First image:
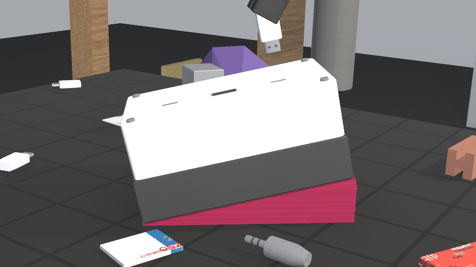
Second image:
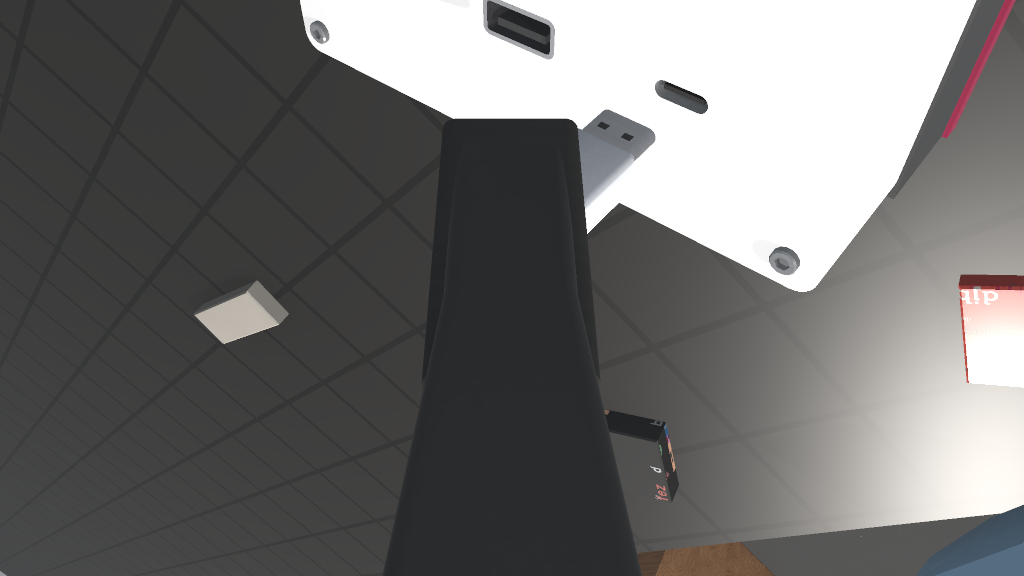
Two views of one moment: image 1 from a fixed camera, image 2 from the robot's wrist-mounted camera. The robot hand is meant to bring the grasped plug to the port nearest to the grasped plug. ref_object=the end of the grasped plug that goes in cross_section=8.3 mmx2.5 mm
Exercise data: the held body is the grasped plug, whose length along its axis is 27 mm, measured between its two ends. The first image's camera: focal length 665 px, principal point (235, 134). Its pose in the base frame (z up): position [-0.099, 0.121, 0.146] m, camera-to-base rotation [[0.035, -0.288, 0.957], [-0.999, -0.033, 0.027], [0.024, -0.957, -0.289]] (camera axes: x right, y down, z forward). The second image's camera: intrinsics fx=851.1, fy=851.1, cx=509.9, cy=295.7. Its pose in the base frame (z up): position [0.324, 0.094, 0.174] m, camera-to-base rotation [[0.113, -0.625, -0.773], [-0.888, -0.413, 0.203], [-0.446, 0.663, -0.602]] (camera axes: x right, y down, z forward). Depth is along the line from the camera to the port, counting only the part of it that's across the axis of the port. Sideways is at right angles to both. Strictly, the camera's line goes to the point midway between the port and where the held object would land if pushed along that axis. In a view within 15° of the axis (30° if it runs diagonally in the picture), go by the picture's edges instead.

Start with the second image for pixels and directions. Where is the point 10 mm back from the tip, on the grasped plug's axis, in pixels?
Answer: (583, 167)
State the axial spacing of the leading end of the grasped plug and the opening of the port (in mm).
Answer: 15.1 mm
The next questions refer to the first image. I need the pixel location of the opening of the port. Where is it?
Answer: (278, 80)
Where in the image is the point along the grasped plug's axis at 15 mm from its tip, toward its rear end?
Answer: (268, 24)
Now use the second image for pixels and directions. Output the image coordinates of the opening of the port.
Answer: (680, 96)
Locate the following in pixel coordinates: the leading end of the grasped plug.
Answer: (629, 125)
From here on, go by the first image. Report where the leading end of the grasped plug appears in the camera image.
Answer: (273, 52)
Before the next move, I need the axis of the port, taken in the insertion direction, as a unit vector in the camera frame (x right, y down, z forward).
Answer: [0.19, 0.93, 0.30]
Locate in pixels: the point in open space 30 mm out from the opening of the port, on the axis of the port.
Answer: (268, 25)
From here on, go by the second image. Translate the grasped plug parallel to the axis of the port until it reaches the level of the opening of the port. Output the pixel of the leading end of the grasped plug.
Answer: (690, 74)
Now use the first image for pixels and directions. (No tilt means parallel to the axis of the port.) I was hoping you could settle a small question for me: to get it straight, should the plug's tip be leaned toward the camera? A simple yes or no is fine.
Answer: Yes
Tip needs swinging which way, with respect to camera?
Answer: Toward the camera.
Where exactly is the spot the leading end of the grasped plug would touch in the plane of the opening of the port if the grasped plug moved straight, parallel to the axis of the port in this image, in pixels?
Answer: (278, 79)
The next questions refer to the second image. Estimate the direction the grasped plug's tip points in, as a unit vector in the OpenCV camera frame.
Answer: [0.63, -0.62, 0.47]
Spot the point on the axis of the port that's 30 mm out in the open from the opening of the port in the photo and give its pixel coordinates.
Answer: (553, 206)
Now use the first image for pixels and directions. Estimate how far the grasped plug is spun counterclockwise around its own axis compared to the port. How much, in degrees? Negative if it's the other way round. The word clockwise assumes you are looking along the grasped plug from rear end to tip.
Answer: 0
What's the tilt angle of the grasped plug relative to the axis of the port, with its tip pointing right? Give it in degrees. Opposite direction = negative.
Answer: 0
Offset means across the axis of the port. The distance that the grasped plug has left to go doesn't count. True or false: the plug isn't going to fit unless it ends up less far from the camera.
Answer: True
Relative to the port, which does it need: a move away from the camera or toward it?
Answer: toward
